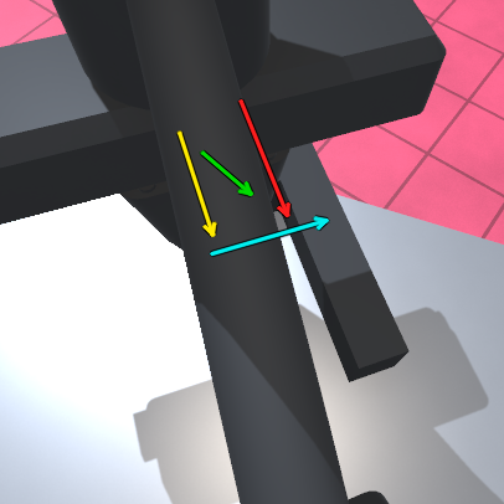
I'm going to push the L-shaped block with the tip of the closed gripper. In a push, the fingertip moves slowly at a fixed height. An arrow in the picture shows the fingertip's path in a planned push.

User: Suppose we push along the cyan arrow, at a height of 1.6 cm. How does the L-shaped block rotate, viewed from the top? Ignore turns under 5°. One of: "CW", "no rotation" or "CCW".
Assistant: no rotation
